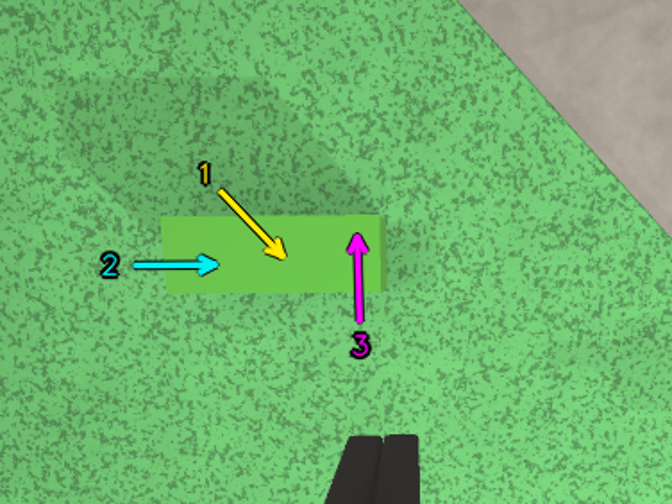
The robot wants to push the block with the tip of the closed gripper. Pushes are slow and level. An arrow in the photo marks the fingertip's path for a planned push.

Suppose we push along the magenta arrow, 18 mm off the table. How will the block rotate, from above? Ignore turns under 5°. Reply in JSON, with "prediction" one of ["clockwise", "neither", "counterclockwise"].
{"prediction": "counterclockwise"}

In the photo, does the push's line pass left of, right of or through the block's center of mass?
Right of it

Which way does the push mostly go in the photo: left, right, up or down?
up

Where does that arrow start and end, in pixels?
From (359, 320) to (357, 236)
